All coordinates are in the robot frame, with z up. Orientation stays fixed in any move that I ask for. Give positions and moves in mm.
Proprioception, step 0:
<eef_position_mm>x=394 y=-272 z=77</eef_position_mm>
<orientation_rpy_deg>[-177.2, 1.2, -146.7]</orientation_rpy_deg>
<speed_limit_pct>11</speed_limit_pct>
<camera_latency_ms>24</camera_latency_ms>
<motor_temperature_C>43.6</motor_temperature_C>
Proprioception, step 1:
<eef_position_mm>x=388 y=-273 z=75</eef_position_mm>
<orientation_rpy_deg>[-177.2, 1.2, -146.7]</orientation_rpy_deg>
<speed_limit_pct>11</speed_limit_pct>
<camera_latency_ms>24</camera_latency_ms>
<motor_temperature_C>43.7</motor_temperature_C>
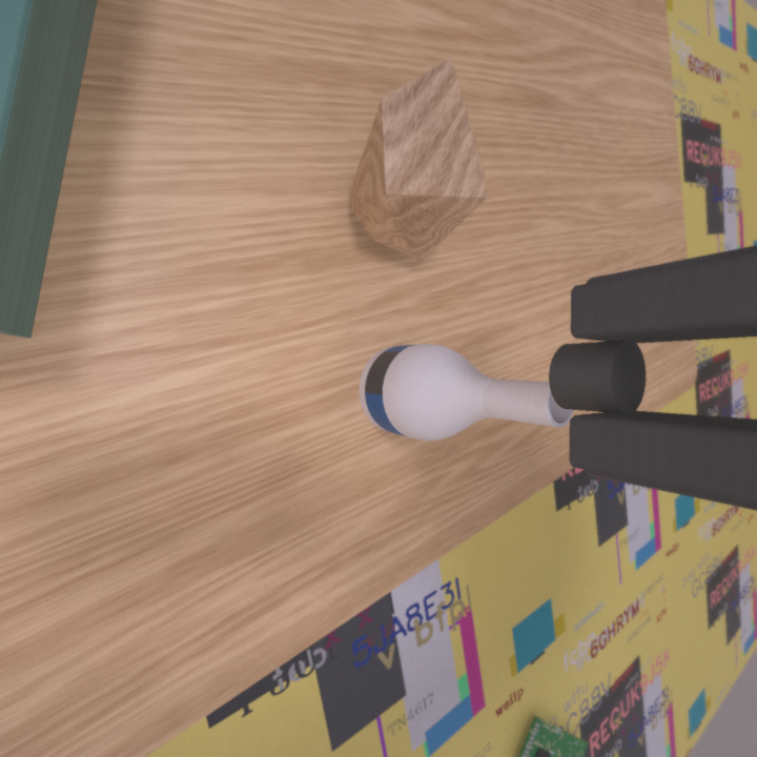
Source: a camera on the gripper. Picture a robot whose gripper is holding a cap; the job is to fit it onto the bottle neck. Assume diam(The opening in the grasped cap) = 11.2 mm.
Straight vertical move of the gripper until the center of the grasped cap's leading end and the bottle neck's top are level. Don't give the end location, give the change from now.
x=0 y=0 z=-2

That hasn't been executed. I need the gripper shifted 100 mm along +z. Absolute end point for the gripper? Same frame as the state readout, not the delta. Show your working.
Now at x=388 y=-273 z=75
Move by x=0 y=0 z=100
x: 388 + 0 = 388
y: -273 + 0 = -273
z: 75 + 100 = 175
=> x=388 y=-273 z=175

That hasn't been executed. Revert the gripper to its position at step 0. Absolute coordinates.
x=394 y=-272 z=77

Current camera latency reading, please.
24 ms
